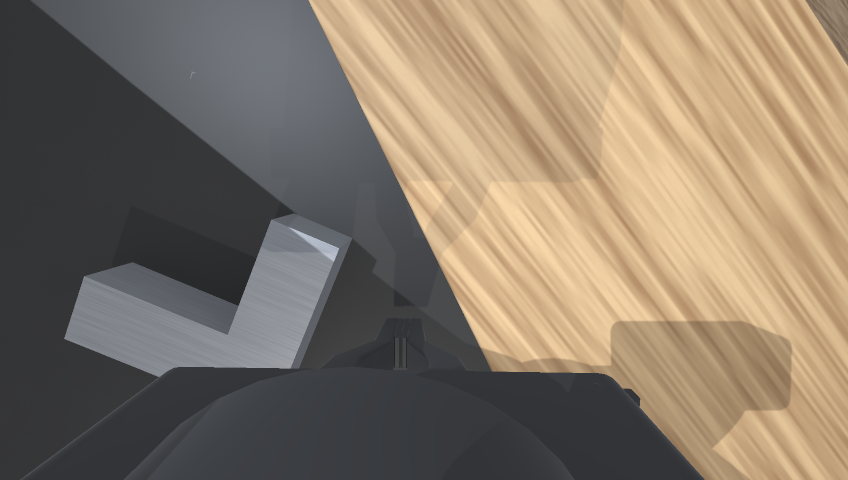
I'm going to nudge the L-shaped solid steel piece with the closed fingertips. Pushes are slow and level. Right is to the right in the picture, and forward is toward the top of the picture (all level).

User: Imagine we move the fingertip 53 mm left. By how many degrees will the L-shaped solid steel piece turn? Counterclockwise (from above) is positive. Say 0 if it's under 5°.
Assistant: 0

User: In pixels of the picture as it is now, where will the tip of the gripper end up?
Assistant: (270, 331)

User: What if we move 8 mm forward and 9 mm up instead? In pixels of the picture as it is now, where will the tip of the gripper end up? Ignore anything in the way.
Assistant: (402, 319)

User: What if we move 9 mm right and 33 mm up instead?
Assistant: (424, 369)
